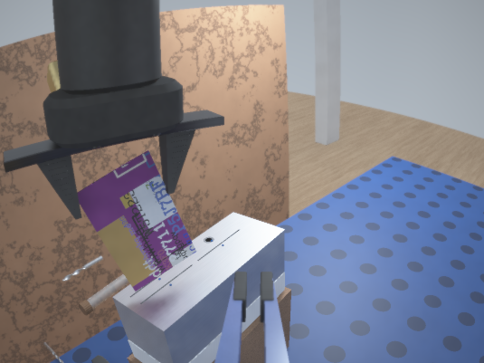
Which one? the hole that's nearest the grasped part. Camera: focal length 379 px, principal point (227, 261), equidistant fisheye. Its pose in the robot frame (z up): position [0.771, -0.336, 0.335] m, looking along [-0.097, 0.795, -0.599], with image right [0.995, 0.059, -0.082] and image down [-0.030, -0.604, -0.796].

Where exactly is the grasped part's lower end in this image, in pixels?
(166, 271)
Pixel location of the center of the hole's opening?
(167, 283)
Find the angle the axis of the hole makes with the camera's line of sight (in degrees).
51.4°
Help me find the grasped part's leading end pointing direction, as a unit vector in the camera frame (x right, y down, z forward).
[0.31, 0.73, 0.61]
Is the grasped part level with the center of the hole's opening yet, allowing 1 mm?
no
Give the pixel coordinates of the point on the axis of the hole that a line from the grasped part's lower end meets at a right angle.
(164, 272)
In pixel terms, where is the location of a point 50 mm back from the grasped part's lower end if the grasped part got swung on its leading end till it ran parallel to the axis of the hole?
(153, 211)
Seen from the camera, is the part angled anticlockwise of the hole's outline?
No
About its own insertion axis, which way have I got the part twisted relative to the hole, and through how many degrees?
Clockwise, through 19.5 degrees.
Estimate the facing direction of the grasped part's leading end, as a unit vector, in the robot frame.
[0.23, 0.07, -0.97]
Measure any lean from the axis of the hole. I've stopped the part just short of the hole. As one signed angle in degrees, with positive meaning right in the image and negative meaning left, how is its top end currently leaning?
-13.7°
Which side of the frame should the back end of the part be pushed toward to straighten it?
Right
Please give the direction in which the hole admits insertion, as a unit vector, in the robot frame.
[0.00, 0.00, -1.00]
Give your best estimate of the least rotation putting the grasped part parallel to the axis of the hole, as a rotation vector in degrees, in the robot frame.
[-4, 13, 0]
